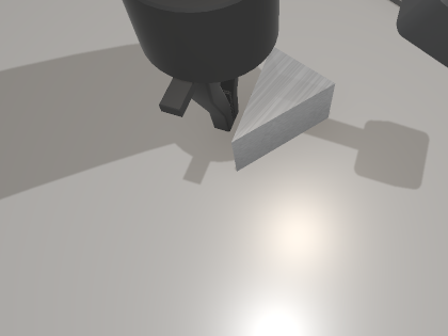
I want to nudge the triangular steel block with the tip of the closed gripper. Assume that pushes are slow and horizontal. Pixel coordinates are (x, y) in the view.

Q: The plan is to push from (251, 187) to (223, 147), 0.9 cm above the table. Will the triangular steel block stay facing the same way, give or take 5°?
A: No.
